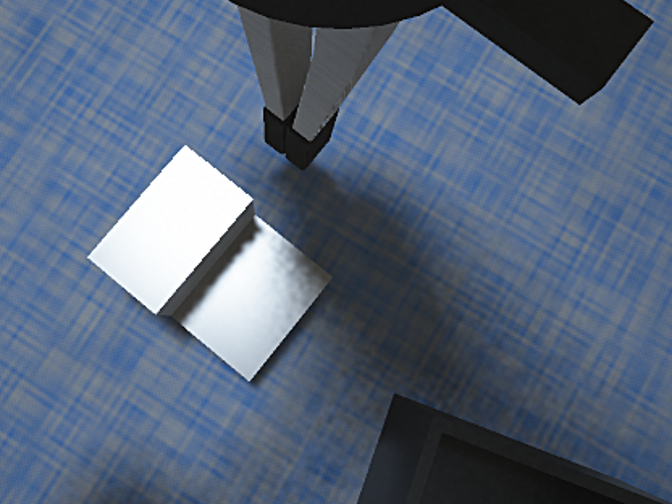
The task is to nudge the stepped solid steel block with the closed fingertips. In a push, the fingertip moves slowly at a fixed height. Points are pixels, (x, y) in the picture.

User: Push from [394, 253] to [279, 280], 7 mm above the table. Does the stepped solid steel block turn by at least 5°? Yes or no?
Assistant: Yes
